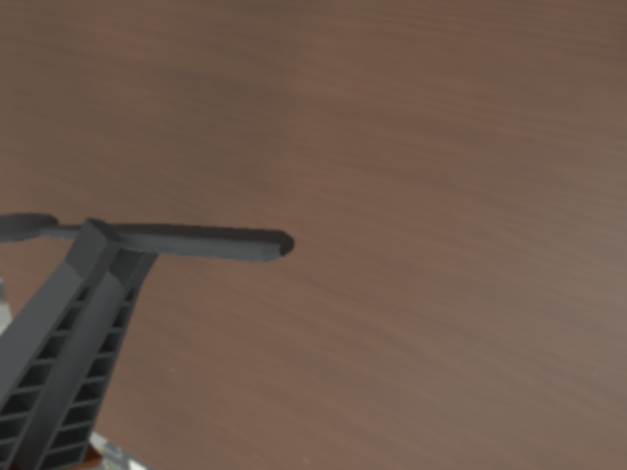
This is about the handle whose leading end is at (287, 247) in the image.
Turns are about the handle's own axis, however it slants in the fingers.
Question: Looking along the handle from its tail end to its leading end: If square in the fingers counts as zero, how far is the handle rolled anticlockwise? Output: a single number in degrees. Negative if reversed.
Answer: -26

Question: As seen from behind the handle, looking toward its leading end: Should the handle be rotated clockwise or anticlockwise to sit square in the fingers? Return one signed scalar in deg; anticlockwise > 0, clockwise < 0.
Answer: 26

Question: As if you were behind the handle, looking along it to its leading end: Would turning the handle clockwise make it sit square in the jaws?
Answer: no

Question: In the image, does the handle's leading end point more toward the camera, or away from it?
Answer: toward
